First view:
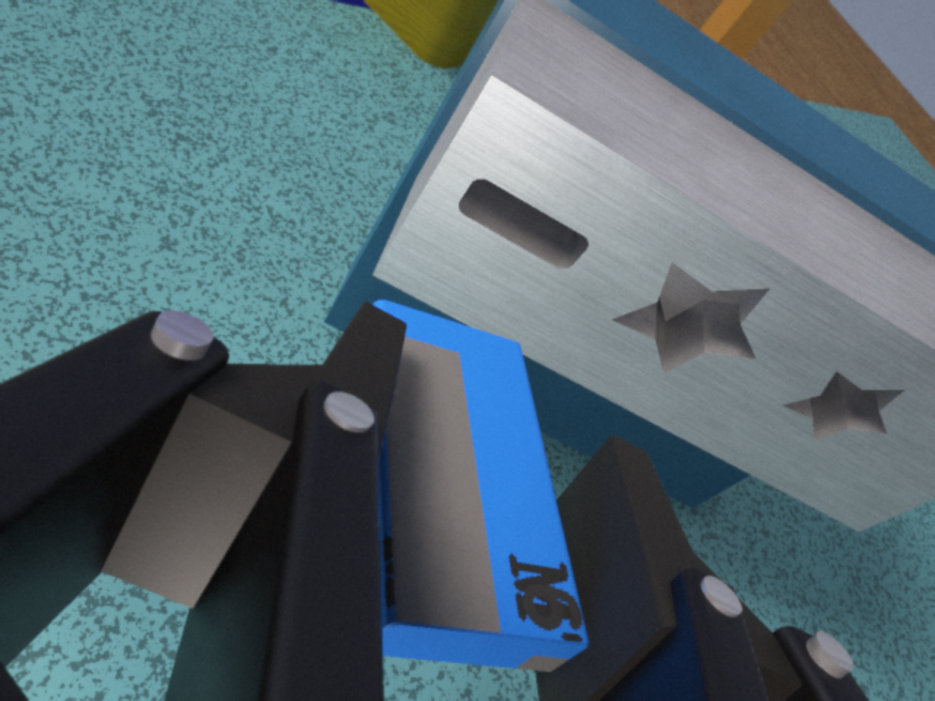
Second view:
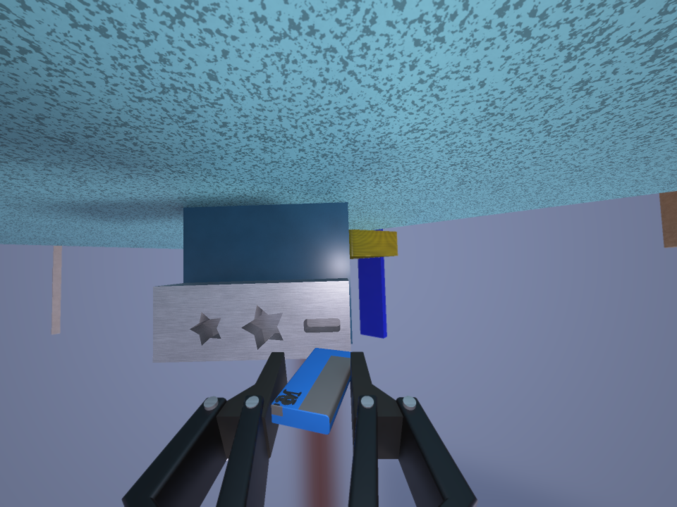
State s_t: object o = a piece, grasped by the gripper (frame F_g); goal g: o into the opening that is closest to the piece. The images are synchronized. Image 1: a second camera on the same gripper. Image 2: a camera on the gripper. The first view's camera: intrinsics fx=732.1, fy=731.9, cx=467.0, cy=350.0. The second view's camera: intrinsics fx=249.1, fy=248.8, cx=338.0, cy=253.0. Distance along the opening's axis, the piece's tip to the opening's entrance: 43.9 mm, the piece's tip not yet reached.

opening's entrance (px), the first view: (523, 225)
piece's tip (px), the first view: (441, 338)
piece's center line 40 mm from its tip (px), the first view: (474, 592)
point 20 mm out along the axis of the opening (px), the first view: (506, 291)
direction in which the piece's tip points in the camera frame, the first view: [-0.12, -0.72, 0.69]
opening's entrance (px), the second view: (322, 325)
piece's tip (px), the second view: (335, 356)
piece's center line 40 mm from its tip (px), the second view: (305, 407)
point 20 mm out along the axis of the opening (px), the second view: (319, 333)
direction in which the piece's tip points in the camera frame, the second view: [0.28, -0.11, 0.95]
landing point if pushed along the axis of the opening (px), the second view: (336, 334)
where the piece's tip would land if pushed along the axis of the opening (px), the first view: (494, 175)

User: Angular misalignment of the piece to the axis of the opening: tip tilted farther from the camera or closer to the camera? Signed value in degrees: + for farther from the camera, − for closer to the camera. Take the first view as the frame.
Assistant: +4

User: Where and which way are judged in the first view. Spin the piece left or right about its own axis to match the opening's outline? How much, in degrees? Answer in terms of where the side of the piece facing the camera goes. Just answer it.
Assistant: left, 1°

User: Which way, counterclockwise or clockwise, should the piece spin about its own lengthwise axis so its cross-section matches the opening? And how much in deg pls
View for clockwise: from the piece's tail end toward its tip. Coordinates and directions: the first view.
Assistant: counterclockwise, 1°

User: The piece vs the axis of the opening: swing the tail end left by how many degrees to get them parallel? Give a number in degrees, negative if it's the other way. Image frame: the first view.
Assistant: +18

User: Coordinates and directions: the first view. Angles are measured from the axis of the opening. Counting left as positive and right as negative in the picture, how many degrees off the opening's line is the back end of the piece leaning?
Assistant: -18°

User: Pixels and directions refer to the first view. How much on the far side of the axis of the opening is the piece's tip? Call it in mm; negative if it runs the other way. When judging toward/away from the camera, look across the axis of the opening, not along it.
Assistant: -9.3
